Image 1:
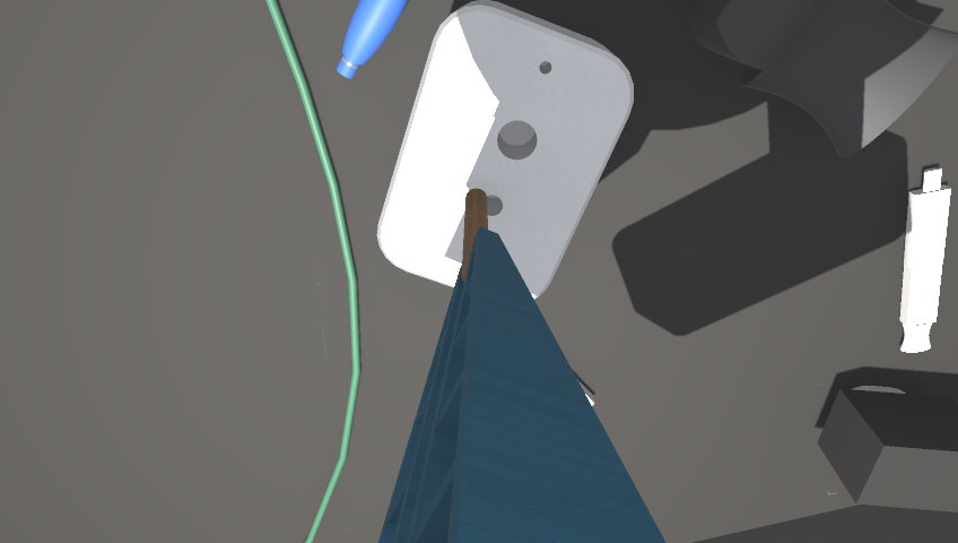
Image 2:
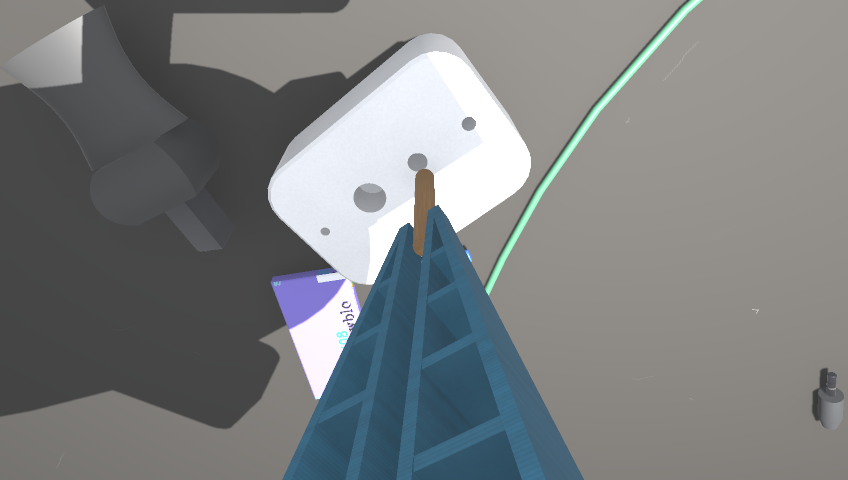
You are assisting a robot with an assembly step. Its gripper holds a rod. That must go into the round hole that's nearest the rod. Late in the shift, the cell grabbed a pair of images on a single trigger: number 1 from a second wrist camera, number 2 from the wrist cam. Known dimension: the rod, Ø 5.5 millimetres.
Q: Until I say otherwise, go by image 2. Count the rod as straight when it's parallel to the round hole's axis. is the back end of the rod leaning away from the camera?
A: no
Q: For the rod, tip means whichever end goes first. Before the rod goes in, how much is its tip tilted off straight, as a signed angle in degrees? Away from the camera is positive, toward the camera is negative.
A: +3°
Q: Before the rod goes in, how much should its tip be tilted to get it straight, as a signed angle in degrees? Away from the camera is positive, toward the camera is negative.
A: -3°
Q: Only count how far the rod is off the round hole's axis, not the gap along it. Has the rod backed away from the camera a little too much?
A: Yes
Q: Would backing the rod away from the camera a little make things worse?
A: Yes
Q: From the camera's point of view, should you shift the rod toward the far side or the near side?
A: The near side
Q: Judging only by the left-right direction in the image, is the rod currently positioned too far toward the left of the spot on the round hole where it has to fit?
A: No
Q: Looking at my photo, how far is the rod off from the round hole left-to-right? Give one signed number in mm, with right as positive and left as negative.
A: +1.7 mm
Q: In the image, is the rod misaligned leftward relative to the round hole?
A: No
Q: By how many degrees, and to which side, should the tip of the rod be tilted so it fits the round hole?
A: 2° to the left
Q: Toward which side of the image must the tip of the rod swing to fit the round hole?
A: Left
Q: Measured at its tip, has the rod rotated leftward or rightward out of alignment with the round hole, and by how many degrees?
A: Rightward, 2°
